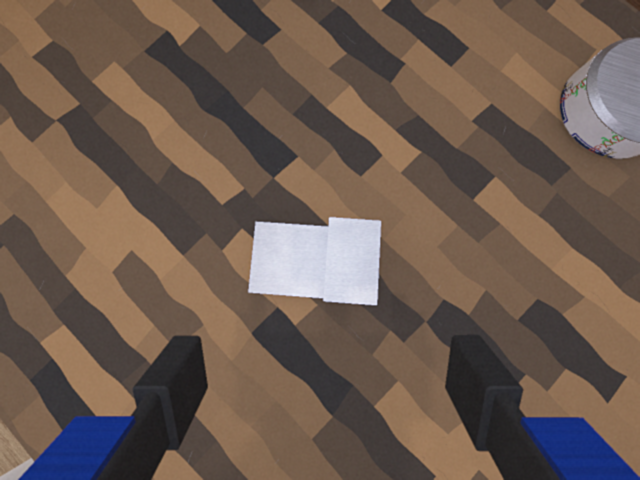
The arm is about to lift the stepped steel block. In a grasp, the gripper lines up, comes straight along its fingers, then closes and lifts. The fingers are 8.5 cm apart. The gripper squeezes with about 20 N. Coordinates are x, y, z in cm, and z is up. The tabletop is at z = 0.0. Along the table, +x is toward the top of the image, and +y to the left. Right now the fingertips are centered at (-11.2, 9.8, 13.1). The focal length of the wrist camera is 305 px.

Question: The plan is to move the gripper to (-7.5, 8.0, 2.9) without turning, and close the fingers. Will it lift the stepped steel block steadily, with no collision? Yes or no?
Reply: Yes
